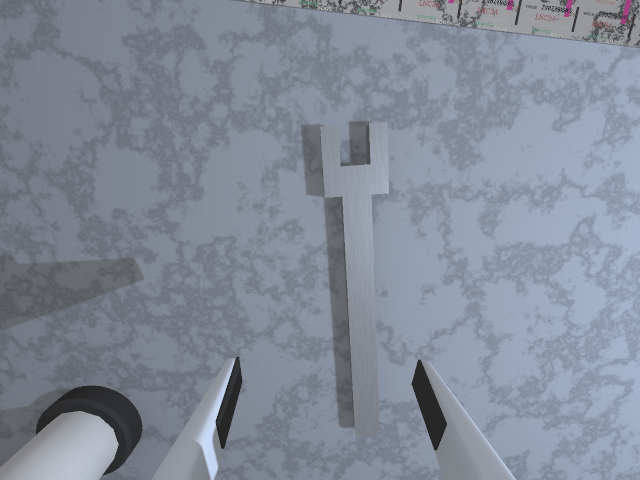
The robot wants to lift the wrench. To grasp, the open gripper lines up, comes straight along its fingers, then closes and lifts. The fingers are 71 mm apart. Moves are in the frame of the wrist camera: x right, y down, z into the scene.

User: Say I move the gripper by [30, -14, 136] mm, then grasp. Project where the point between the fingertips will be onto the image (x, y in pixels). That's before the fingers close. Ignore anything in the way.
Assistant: [356, 282]

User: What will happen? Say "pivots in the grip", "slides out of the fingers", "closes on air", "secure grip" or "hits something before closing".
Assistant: secure grip

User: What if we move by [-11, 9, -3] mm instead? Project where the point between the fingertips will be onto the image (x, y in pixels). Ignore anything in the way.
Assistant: [300, 395]

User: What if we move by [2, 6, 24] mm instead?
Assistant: [330, 359]

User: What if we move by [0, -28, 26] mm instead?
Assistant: [326, 289]

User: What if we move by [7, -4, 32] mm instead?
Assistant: [339, 334]
